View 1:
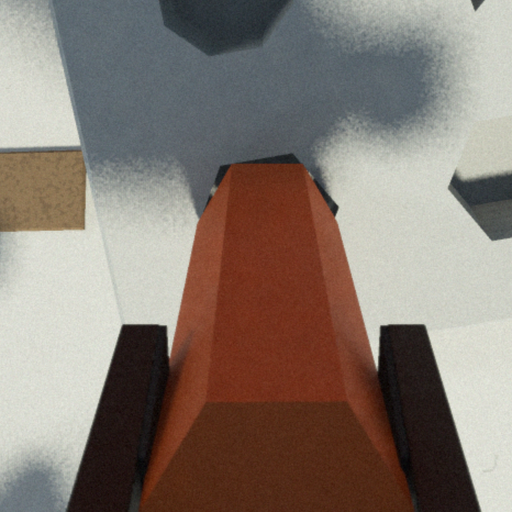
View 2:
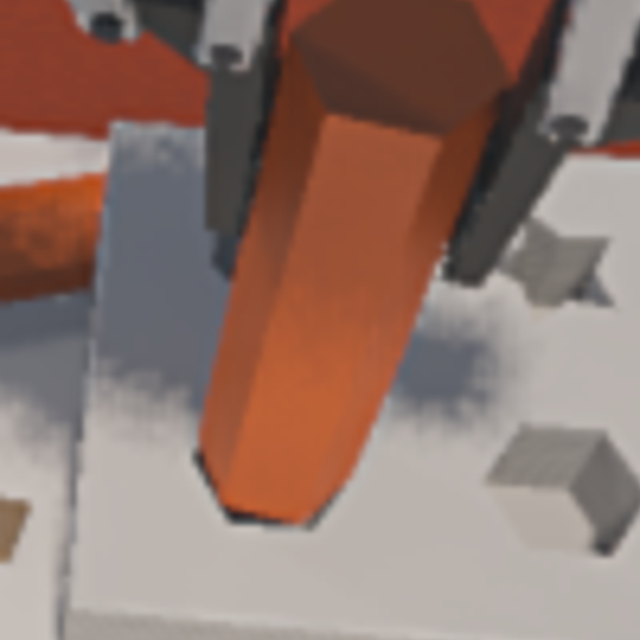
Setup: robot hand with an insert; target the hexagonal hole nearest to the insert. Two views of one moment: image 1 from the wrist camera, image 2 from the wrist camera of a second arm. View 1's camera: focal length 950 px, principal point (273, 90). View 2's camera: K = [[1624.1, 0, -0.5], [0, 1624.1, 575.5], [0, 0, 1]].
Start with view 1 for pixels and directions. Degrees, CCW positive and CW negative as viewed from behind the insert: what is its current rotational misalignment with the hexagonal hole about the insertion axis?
-10°
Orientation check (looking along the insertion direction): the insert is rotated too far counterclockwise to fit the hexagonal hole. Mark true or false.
False
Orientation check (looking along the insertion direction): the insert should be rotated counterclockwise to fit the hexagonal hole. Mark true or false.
True
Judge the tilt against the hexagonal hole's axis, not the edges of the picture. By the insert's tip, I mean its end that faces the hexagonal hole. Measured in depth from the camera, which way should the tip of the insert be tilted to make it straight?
Toward the camera
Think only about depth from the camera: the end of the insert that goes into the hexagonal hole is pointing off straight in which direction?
Away from the camera
